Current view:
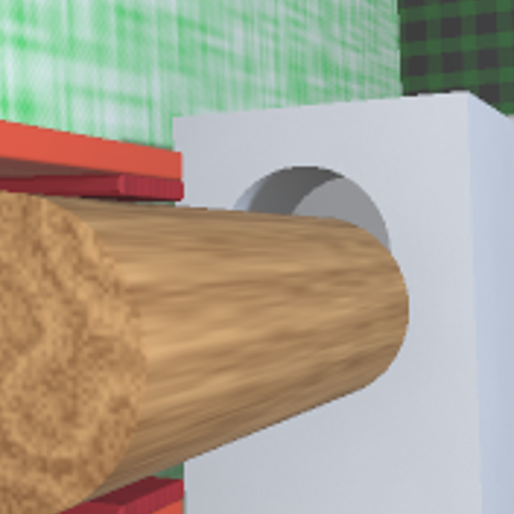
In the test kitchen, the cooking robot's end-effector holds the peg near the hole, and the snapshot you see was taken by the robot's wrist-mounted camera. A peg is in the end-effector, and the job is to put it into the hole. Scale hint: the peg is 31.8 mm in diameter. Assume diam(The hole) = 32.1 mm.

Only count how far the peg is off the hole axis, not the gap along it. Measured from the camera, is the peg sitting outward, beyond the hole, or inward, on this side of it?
Inward
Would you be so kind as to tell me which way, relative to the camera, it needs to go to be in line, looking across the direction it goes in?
Away from the camera
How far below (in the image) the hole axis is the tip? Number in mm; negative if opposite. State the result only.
9.6
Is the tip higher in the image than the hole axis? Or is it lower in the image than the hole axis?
Lower
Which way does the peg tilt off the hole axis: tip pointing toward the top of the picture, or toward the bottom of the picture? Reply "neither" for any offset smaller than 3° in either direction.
neither
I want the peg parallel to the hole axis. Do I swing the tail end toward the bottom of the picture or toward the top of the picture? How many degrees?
0°
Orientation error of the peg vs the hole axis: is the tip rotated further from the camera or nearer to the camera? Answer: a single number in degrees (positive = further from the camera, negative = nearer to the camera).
0
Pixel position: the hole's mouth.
(302, 255)
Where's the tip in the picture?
(319, 307)
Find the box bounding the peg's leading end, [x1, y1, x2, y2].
[235, 217, 408, 397]
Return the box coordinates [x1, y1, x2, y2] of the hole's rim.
[220, 166, 390, 343]
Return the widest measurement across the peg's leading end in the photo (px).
181 px
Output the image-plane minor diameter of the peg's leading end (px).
172 px
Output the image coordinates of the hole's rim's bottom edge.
(312, 343)
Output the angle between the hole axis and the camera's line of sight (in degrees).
18°
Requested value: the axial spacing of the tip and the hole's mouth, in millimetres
3.5 mm
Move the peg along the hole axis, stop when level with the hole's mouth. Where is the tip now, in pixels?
(325, 306)
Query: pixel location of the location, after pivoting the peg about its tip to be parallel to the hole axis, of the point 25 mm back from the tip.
(272, 316)
